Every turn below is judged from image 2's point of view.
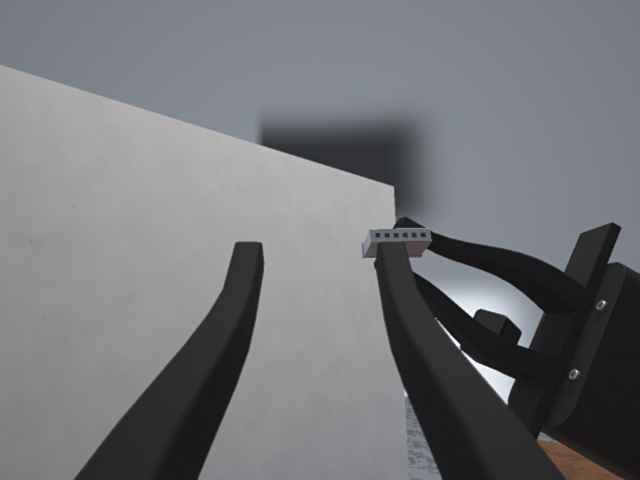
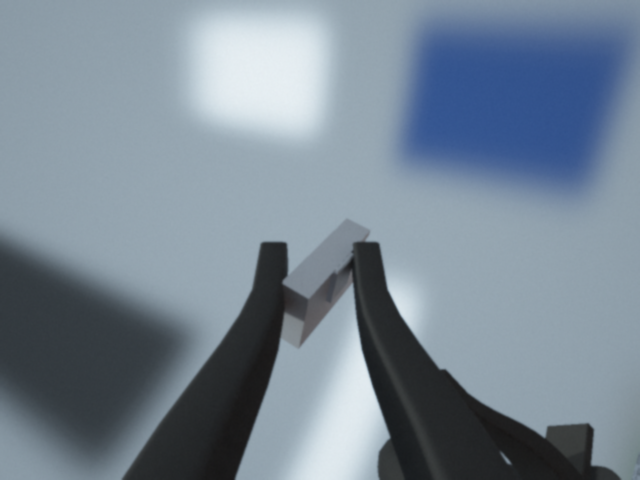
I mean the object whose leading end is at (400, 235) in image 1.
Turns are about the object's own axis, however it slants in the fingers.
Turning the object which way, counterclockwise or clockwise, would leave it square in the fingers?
counterclockwise
